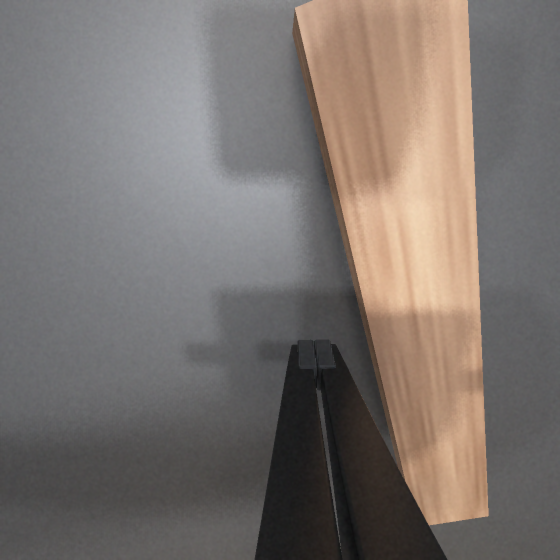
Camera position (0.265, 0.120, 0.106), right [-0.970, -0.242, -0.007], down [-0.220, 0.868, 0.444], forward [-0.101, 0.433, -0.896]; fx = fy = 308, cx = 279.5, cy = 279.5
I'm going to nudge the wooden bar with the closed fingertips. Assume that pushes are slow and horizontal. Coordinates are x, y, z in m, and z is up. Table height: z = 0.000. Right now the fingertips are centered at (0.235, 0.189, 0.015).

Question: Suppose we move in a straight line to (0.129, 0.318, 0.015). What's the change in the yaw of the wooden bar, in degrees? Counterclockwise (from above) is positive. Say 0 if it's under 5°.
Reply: 0

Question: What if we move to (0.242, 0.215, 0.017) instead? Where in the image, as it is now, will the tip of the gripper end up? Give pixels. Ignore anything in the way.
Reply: (280, 398)
